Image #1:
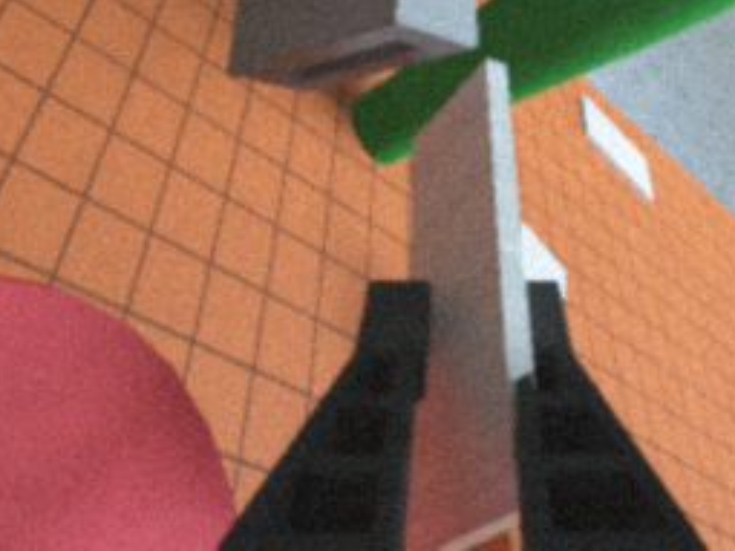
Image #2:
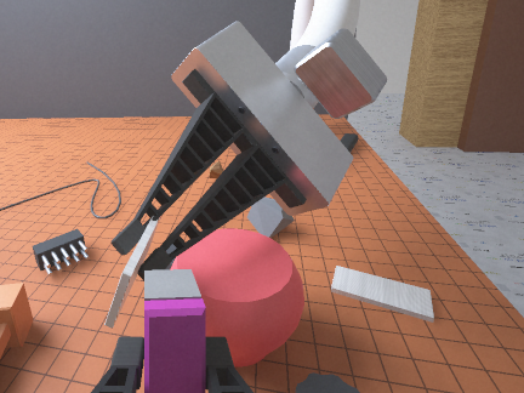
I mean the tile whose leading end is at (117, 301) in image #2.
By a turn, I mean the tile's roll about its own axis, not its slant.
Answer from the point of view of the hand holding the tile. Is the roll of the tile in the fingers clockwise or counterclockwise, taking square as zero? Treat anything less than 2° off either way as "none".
clockwise
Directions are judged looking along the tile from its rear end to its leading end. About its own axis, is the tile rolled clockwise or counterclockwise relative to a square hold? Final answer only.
clockwise
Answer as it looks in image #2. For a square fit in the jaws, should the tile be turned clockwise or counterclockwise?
clockwise
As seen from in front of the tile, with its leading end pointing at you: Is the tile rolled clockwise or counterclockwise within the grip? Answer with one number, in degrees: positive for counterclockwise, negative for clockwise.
29
